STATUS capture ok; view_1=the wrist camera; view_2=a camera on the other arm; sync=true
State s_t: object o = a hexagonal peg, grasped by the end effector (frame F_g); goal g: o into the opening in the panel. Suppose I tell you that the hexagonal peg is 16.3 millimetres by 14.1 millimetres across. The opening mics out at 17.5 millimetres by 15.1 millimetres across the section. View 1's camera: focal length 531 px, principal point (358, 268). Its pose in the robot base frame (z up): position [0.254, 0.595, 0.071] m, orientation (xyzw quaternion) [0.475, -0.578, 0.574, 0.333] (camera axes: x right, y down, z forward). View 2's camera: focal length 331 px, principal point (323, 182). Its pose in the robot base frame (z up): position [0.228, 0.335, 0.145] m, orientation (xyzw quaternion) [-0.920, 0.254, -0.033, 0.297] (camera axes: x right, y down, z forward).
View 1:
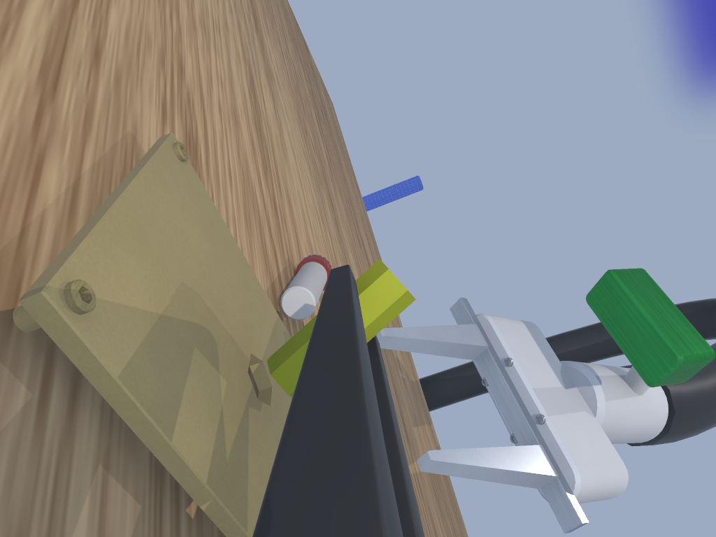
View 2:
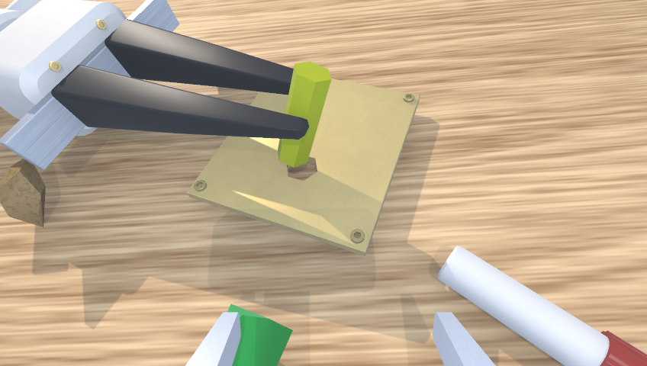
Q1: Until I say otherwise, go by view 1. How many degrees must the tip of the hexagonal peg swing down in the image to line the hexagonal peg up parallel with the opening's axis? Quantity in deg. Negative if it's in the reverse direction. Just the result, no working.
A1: -22
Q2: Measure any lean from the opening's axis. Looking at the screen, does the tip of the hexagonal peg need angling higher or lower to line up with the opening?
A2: Higher
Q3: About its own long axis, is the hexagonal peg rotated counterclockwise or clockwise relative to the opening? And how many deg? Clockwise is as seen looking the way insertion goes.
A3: 0°
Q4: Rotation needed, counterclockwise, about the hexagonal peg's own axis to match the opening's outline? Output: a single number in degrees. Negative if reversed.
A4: 0
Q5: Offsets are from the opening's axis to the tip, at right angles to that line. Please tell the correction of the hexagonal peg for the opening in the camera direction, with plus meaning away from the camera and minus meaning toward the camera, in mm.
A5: +2.7 mm
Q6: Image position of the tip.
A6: (284, 380)
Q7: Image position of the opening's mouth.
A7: (260, 379)
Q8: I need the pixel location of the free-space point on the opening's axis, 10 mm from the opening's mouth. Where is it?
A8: (290, 369)
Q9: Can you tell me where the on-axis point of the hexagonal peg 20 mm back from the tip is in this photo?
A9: (333, 336)
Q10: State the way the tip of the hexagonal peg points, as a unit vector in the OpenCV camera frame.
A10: [-0.74, 0.67, 0.04]
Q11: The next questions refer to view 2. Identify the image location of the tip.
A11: (292, 156)
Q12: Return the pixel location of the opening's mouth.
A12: (301, 167)
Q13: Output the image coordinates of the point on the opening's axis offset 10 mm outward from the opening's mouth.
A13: (298, 154)
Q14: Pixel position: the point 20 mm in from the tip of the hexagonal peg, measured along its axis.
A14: (300, 123)
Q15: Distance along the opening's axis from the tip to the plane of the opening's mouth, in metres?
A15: 0.0081 m
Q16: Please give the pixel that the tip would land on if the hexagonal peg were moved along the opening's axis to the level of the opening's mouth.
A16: (295, 165)
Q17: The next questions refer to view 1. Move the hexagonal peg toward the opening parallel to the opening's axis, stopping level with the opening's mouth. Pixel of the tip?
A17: (260, 388)
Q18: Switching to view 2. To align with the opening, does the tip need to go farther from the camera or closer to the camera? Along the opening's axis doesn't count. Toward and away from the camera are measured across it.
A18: Closer
